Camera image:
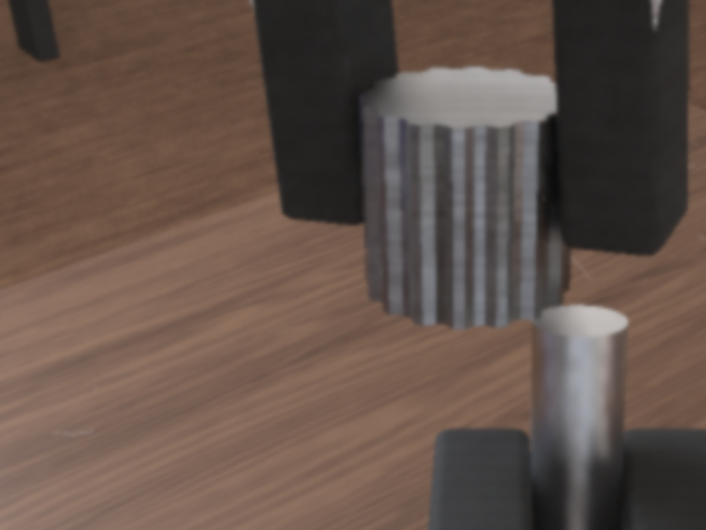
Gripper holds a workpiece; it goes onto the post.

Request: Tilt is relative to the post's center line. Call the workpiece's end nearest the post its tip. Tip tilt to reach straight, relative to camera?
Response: 7° toward the camera.
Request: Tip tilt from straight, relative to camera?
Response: 7° away from the camera.
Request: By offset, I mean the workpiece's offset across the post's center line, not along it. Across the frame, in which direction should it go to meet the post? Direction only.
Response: right
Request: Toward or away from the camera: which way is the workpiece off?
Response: Away from the camera
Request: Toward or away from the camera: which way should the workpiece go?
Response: Toward the camera
